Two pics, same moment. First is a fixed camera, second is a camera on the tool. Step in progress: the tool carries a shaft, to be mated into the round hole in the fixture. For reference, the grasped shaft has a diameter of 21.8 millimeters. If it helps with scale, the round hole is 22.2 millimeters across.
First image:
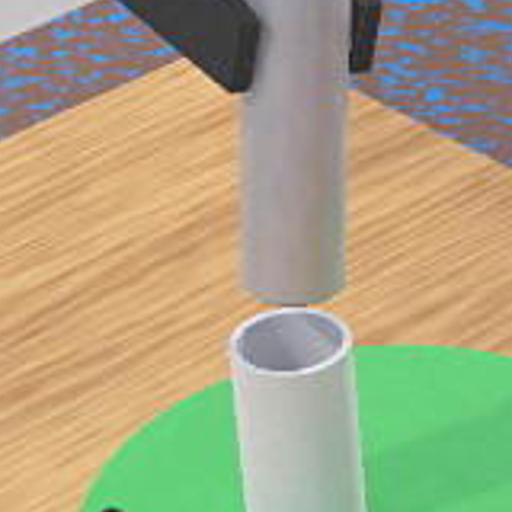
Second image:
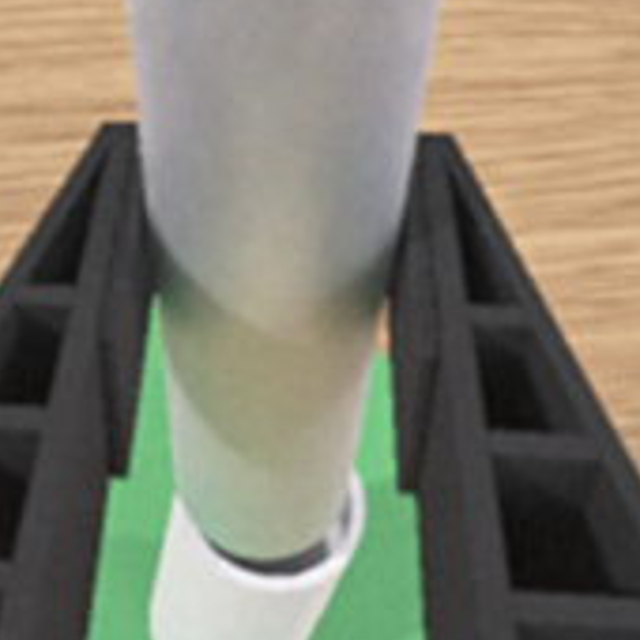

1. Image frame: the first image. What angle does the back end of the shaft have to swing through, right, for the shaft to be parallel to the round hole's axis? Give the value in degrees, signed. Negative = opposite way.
-5

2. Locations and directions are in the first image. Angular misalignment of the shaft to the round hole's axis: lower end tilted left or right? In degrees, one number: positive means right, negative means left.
-5

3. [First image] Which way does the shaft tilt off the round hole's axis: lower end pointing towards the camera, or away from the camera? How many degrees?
towards, 6°

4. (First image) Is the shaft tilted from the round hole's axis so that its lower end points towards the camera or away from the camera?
towards

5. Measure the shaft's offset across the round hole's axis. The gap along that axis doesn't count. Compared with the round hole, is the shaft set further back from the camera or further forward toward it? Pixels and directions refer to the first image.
Further back

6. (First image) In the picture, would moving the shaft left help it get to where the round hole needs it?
Yes
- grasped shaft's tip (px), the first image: (292, 286)
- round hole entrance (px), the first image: (290, 341)
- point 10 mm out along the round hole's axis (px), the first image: (286, 300)
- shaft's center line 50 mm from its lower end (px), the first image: (294, 61)
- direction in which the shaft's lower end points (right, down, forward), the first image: [-0.04, 0.92, 0.40]
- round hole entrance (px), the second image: (271, 497)
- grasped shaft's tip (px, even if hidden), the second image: (262, 477)
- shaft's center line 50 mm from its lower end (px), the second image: (270, 271)
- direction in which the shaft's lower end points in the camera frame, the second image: [0.03, 0.57, 0.82]
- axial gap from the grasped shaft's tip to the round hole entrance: 11.0 mm
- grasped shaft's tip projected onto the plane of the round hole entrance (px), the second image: (250, 513)
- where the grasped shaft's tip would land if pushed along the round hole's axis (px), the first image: (296, 331)

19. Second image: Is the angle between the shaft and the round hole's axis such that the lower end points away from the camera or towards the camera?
away

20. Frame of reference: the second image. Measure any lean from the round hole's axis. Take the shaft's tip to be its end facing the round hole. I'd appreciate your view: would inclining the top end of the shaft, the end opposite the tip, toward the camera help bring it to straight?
No
